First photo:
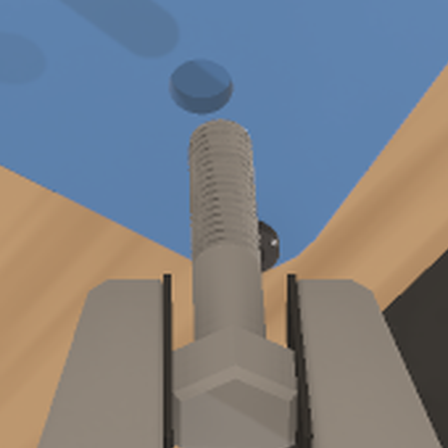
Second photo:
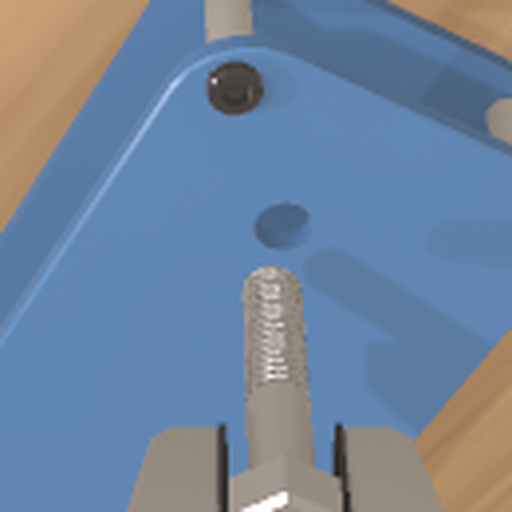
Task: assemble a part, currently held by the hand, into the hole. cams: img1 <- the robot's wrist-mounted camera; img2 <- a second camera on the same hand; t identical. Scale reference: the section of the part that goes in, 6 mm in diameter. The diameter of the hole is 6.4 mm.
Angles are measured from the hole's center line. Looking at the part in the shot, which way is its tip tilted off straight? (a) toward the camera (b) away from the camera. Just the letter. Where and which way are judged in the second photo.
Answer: b
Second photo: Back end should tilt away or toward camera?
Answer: away
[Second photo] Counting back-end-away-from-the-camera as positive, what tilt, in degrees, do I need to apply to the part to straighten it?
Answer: 4 degrees
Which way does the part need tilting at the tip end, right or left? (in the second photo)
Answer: Left
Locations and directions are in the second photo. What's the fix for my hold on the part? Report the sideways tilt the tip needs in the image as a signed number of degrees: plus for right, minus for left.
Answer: -2°
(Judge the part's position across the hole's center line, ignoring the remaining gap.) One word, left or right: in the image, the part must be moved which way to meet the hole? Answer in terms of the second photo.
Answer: right
